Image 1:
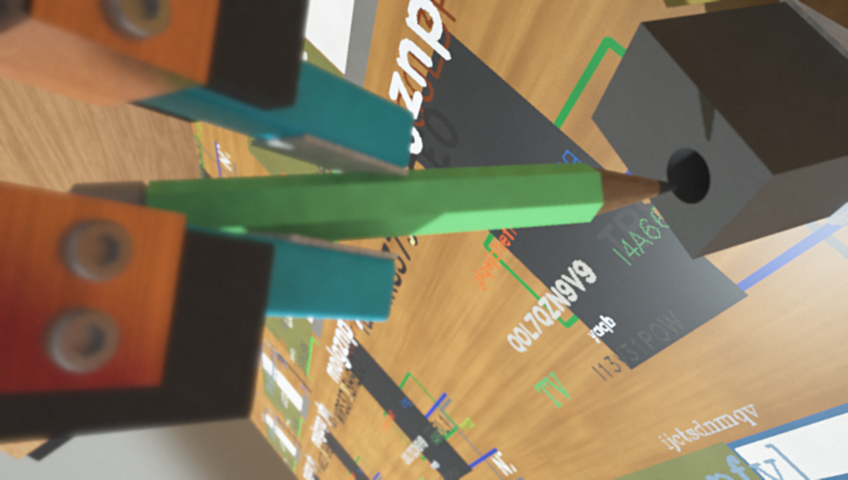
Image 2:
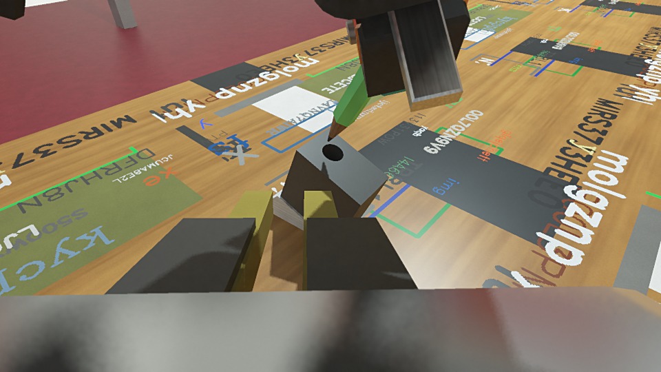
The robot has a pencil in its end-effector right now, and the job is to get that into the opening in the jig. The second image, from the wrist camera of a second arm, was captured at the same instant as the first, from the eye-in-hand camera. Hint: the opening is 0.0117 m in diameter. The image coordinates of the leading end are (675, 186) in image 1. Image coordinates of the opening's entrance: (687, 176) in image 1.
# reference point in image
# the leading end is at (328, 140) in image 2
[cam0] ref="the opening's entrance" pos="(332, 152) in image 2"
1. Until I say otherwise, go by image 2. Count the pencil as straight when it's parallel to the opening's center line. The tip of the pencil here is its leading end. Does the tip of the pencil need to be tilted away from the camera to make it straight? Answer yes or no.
no

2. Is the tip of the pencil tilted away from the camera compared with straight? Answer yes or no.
yes

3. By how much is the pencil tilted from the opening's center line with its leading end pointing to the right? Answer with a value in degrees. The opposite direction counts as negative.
-6

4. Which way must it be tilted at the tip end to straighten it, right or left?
right

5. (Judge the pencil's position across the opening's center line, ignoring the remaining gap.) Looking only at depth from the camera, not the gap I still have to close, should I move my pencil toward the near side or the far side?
Toward the far side.

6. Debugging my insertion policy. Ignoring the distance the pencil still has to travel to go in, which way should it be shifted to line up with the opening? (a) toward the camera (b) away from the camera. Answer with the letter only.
b

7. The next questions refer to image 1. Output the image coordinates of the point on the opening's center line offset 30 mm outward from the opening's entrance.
(563, 207)

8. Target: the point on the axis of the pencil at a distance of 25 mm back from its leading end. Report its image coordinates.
(561, 193)

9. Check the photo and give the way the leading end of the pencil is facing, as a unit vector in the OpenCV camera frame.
[0.95, -0.08, 0.31]

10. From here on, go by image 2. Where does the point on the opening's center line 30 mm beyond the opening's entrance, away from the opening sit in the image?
(352, 110)

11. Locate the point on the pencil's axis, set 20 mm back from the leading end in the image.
(343, 116)

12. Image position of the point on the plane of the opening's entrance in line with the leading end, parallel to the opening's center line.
(323, 151)

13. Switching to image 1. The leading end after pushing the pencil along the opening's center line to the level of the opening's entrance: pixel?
(706, 178)

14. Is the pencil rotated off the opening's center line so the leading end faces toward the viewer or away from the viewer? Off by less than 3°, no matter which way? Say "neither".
neither

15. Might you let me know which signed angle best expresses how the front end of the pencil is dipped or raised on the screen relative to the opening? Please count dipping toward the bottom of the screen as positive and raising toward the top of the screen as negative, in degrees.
+9°

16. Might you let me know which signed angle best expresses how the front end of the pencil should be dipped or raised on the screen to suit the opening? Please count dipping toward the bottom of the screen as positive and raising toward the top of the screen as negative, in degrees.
-9°
